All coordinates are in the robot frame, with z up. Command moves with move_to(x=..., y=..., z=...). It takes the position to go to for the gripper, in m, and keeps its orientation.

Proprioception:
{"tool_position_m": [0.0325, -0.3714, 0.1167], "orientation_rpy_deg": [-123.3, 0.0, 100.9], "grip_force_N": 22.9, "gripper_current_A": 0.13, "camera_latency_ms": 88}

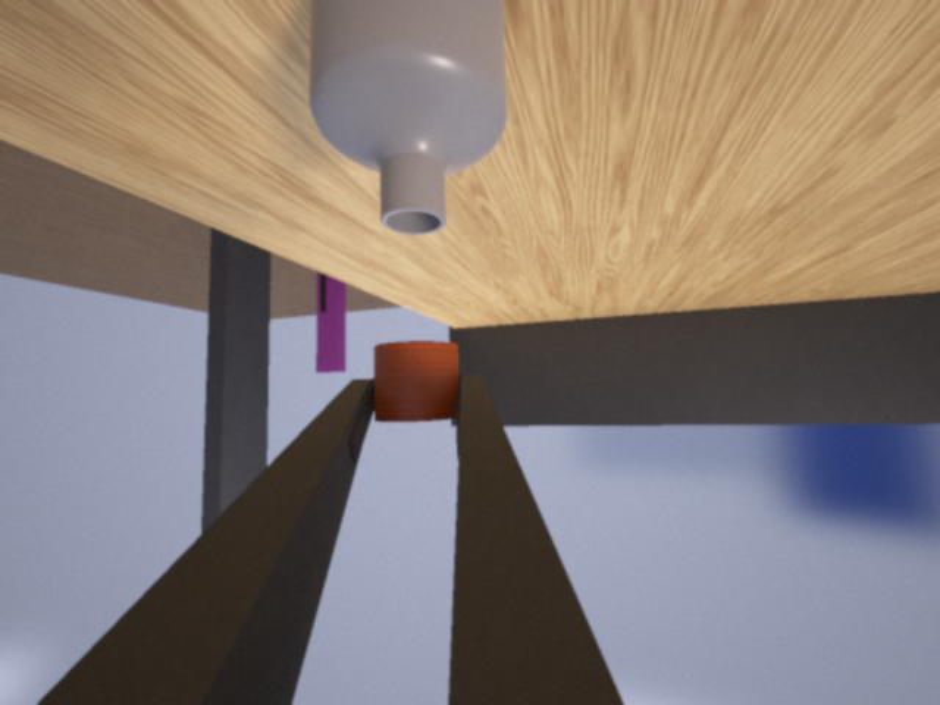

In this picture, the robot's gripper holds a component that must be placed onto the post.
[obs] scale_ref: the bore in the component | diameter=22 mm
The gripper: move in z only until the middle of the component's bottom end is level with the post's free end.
move_to(x=0.0325, y=-0.3714, z=0.0784)
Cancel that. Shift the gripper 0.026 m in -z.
move_to(x=0.0325, y=-0.3714, z=0.0907)
